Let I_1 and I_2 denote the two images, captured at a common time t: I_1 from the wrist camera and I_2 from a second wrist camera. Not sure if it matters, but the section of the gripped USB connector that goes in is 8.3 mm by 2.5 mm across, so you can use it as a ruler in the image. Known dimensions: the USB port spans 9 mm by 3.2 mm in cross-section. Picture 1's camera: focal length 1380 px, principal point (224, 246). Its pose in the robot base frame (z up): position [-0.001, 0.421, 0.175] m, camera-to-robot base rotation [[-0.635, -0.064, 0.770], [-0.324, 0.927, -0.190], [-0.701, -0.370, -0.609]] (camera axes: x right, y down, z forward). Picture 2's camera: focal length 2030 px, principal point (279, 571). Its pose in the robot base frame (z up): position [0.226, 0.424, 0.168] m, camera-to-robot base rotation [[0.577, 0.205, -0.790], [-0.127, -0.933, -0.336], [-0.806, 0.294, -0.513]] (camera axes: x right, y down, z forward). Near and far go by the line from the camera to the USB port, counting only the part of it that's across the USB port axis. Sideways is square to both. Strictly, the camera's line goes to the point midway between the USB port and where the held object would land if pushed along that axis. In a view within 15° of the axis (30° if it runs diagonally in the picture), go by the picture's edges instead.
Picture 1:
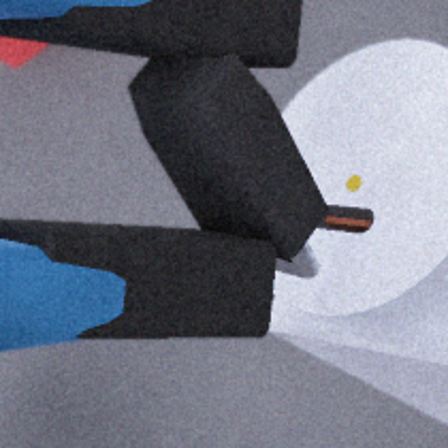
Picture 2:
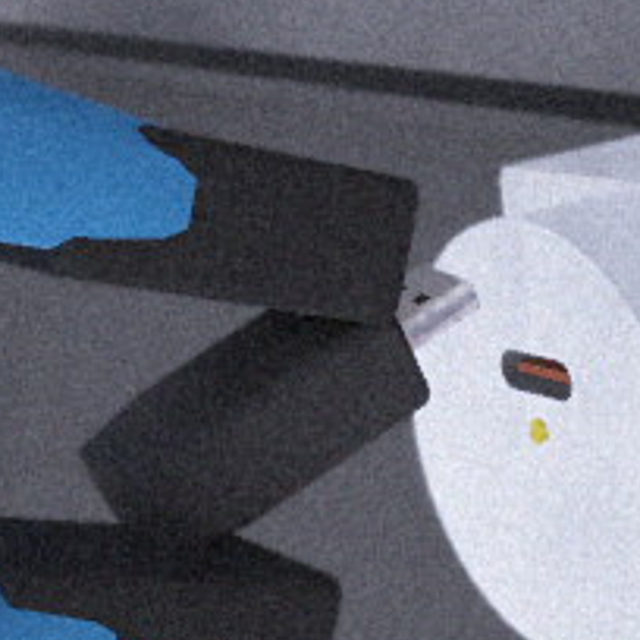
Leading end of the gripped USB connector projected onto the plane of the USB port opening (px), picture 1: (324, 285)

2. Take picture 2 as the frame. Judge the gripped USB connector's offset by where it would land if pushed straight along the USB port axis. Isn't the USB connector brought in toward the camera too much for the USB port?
Yes
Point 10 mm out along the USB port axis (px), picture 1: (291, 184)
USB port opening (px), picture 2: (535, 374)
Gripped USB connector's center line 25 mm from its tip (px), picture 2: (170, 472)

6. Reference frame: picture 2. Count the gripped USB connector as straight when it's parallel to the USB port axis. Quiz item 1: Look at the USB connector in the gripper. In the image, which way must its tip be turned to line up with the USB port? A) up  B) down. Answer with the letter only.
B

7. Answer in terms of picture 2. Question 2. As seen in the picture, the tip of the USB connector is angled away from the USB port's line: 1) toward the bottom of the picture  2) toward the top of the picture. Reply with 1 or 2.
2
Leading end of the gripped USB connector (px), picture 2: (452, 284)

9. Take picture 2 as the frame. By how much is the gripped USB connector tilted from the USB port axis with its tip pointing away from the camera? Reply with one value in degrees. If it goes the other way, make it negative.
-13

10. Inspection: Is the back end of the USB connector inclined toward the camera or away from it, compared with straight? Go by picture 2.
The back end is inclined 13° away from the camera.
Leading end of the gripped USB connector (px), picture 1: (290, 266)
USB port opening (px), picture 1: (343, 218)
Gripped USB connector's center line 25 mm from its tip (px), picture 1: (199, 104)
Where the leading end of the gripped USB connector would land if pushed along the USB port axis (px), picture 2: (522, 266)

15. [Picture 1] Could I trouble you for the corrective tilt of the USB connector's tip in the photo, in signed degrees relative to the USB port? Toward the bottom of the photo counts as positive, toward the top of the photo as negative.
-22°

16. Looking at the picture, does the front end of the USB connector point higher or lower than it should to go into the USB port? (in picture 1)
lower
